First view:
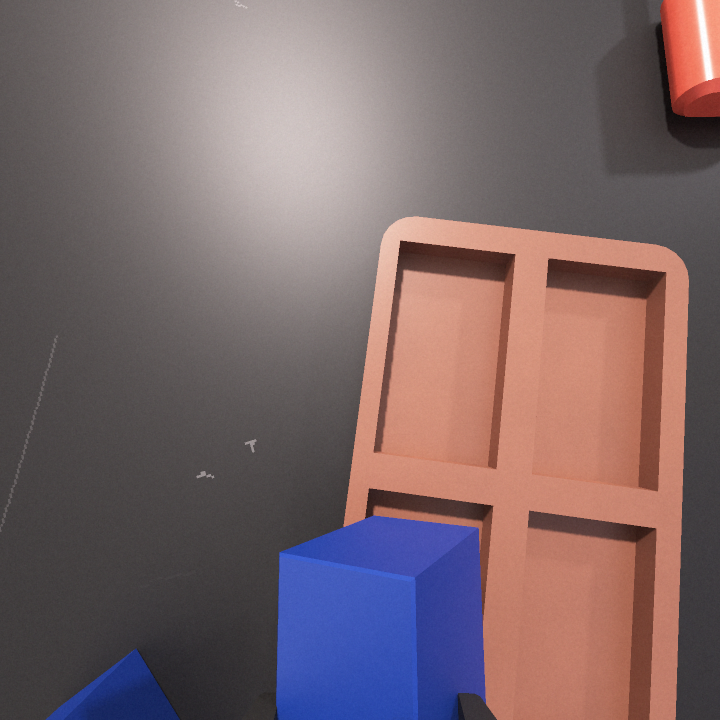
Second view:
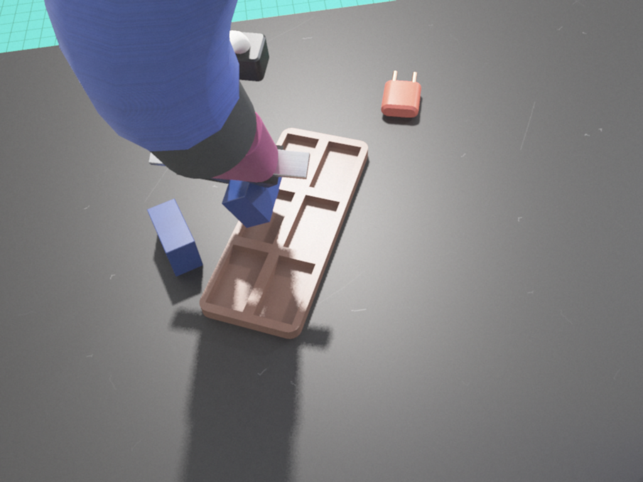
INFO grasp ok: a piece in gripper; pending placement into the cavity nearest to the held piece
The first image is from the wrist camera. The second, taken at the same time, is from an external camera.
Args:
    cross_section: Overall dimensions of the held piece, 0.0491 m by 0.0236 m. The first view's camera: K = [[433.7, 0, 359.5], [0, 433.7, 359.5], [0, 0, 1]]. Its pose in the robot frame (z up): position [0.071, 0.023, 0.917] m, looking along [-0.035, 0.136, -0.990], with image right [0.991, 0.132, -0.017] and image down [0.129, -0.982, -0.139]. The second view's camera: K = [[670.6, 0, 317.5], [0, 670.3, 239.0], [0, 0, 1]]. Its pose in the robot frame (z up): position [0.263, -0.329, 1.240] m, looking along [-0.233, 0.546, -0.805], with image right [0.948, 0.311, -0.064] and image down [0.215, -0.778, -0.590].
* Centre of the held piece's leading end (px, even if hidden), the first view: (426, 645)
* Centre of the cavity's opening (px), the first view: (417, 618)
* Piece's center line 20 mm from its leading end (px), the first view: (382, 699)
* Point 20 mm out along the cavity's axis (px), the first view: (429, 664)
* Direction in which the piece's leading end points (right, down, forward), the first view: [0.50, 0.12, 0.86]
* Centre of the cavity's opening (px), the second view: (267, 213)
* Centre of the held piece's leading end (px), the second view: (265, 201)
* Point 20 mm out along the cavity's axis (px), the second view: (264, 198)
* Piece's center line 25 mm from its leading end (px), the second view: (247, 182)
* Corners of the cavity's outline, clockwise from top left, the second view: (262, 185), (295, 192), (272, 244), (237, 236)
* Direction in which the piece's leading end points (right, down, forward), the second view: [0.53, 0.57, 0.63]
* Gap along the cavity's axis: 14.6 mm
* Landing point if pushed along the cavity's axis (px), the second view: (267, 212)
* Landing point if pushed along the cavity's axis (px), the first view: (418, 614)

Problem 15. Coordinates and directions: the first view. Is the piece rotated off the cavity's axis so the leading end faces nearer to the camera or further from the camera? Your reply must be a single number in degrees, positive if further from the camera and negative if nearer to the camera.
8

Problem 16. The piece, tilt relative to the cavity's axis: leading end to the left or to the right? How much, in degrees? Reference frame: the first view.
Right, 28 degrees

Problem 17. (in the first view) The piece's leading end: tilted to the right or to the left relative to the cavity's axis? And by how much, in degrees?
Right, 28 degrees

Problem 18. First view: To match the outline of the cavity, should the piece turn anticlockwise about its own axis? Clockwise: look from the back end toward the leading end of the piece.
No

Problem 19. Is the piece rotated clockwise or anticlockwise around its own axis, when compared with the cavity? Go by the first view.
Anticlockwise

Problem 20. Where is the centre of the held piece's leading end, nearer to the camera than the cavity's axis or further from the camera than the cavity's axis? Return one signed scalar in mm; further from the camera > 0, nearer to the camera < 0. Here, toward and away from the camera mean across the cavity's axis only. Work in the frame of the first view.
-0.8

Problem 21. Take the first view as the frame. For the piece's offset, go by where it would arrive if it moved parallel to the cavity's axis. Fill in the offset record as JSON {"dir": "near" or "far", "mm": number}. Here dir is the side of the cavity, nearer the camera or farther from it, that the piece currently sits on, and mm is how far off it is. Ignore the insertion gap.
{"dir": "near", "mm": 0.8}

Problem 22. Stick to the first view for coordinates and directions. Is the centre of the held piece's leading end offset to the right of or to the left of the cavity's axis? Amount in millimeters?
Right, 0.4 mm
